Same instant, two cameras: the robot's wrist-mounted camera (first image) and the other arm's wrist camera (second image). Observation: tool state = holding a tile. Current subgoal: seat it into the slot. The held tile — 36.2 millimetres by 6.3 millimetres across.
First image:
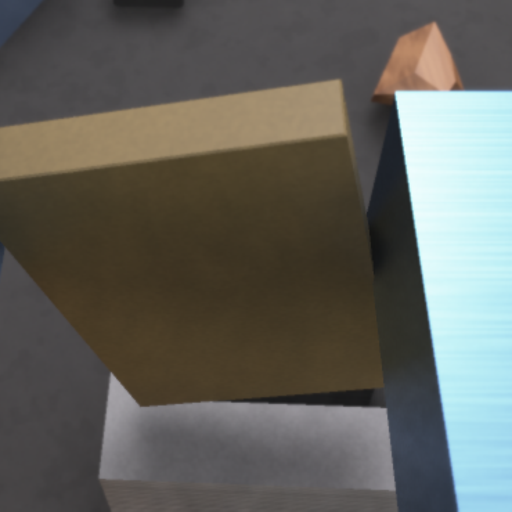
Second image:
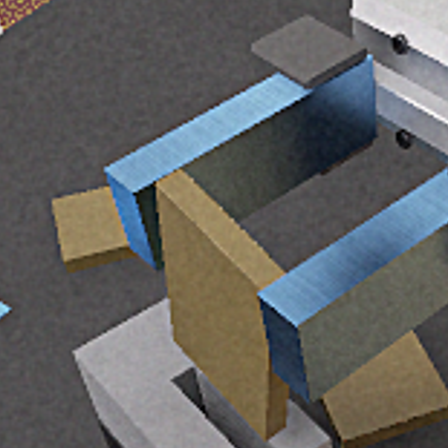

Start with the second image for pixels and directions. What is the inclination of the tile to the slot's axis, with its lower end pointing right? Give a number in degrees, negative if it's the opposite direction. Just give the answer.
-5
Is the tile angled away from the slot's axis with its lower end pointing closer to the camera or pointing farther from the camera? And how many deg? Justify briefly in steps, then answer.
If it were straight, the tile would be seen about 41° from end-on
It's seen about 30° from end-on
Its top leans 41 - 30 = 11° closer to the camera, so its lower end points farther from the camera
Answer: farther, 11°
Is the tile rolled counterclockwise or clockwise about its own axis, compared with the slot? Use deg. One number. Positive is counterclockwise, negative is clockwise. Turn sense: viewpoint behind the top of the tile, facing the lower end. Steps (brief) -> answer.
Across its lower end, its midline runs from (218, 390) to (238, 376)
Matched to the slot, that would run from (217, 390) to (239, 376)
So it's rolled about 2° counterclockwise
Answer: 2
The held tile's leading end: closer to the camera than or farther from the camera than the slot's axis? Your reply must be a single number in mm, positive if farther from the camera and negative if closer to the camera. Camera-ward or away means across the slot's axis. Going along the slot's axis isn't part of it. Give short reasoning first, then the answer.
The second image: lower end at (228, 383), slot at (222, 414)
The first image: lower end at (264, 375), slot at (264, 380)
Let g be the gap along the axis, d the offset away from the second image's camera, and s the offset to the right in the second image
s ≈ 3.1 mm
In the second image it looks 7.1 mm out along the axis: 0.63 g + 0.78 d - 0.01 s = 7.1
In the first image it looks -0.1 mm across the axis (right is positive): 0.94 d - 0.33 s = -0.1
Solving: g = 10.1 mm, d = 1.0 mm
Answer: 1.0
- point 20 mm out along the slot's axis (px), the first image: (270, 325)
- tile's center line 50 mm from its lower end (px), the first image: (171, 187)
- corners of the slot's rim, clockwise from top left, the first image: (145, 353), (384, 361), (388, 408), (141, 399)
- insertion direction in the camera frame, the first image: [0.00, 0.59, 0.81]
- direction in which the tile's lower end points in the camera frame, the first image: [0.22, 0.58, 0.79]
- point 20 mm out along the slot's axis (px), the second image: (210, 362)
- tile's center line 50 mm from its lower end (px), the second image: (224, 260)
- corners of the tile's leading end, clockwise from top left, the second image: (173, 340), (193, 327), (286, 427), (265, 442)
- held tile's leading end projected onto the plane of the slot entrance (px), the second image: (234, 408)
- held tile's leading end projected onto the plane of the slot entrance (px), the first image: (262, 400)
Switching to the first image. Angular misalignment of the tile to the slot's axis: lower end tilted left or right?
right
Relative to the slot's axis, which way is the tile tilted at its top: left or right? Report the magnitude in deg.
left, 13°
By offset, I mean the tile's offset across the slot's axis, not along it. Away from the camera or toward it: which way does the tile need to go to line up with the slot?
away
